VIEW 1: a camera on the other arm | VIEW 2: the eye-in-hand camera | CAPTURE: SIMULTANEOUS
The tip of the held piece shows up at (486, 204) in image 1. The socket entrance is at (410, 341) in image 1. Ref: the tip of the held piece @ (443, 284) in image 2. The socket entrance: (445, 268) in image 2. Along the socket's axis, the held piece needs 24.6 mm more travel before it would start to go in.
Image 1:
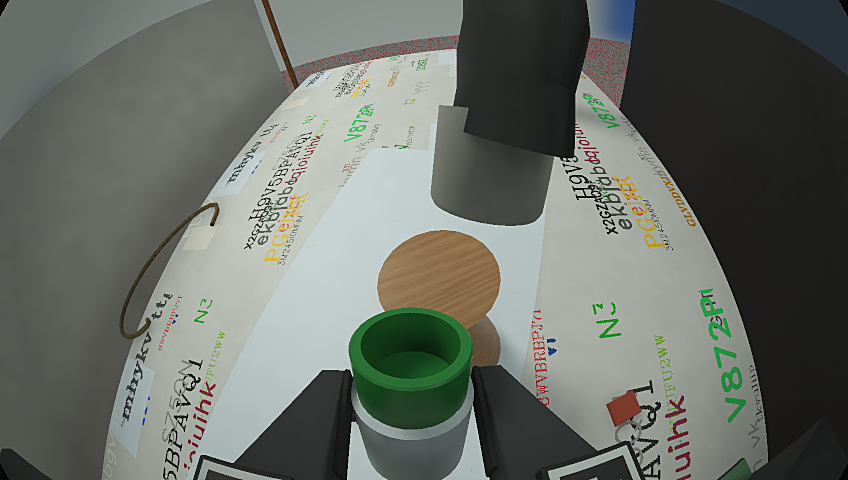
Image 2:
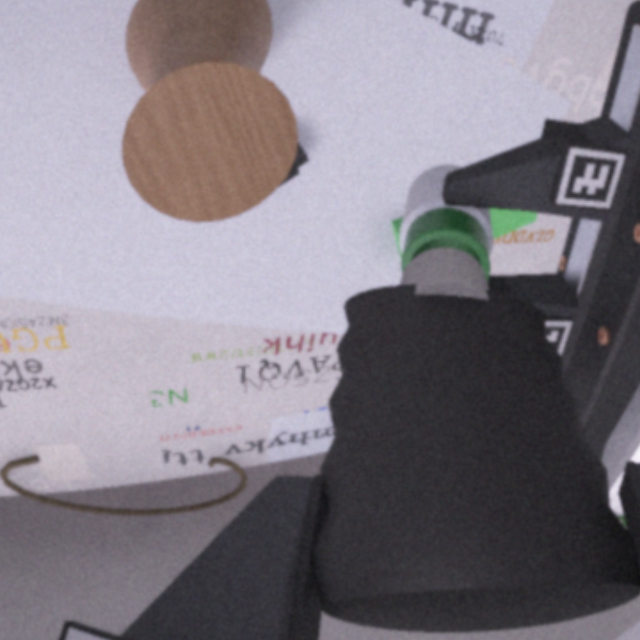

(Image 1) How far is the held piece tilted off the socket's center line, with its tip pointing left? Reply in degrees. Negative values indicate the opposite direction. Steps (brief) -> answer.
Tip at (486, 204)
30 mm back along its center line: (509, 8)
If it were straight, that would be at (490, 9)
The difference has a component of 18.1 px right
At about 6.91 px/mm, that's 18.1 / 6.91 = 2.6 mm
Its rear end leans asin(2.6 / 30) = 5° that way, so its tip points left
So: 5

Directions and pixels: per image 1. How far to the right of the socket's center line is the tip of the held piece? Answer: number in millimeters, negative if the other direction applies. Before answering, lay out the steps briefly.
Tip at (486, 204), socket at (410, 341)
Gap along the axis ≈ 24.6 mm
Pushed straight in, it lands at (474, 332)
Its miss has a component of 63.2 px right
Scale that way ≈ 5.44 px/mm
Offset = 63.2 / 5.44 = 11.6 mm
So: 11.6

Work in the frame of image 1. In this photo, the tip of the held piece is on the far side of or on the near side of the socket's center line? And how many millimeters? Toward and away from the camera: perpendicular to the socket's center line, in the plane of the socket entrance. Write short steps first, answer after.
Image 1: tip at (486, 204), socket at (410, 341)
Image 2: tip at (443, 284), socket at (445, 268)
Let g be the gap along the axis, d the offset away from image 1's camera, and s the offset to the right in image 1
s ≈ 11.6 mm
In image 1 it looks 19.7 mm out along the axis: 0.75 g + 0.66 d - 0.09 s = 19.7
In image 2 it looks -0.5 mm across the axis (right is positive): -0.97 d + 0.25 s = -0.5
Solving: g = 24.6 mm, d = 3.5 mm
So: 3.5 mm to the far side

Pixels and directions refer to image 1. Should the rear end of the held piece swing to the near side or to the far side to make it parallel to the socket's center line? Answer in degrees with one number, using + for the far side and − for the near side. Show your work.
Tip at (486, 204)
30 mm back along its center line: (509, 8)
If it were straight, that would be at (490, 9)
The difference has a component of 4.4 px to the near side
At about 2.59 px/mm, that's 4.4 / 2.59 = 1.7 mm
Its rear end leans asin(1.7 / 30) = 3° that way, so its tip points to the far side
So: 3

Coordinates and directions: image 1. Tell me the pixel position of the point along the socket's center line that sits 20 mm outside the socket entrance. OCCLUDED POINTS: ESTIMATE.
(407, 238)

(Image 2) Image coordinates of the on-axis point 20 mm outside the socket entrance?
(444, 318)

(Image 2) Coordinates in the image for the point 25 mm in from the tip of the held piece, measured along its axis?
(453, 363)

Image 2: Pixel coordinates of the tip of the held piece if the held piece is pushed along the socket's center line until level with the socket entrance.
(444, 226)
